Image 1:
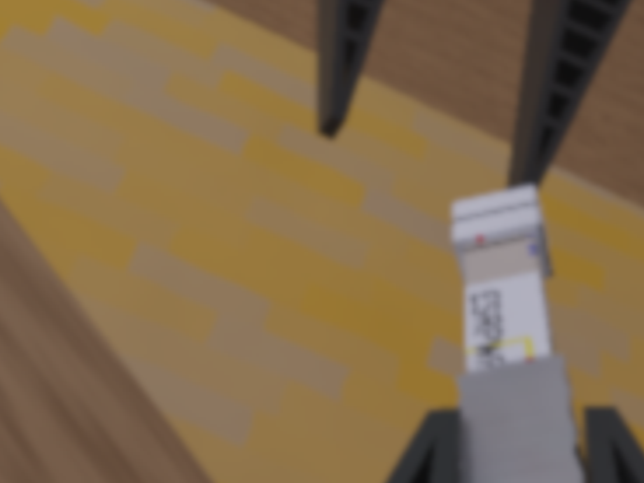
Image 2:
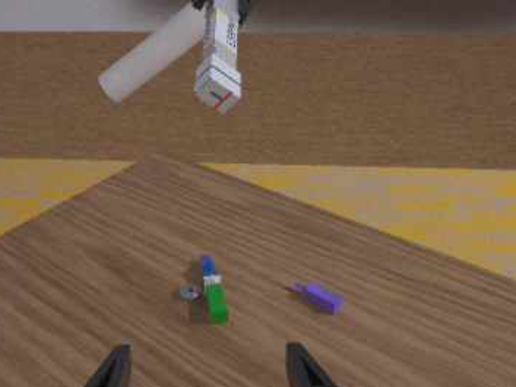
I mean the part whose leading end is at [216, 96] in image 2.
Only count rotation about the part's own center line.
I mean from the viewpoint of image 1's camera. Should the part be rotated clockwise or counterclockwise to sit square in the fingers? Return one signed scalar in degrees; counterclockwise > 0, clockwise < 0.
-11

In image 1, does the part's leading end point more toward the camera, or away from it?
away

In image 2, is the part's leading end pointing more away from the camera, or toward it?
toward
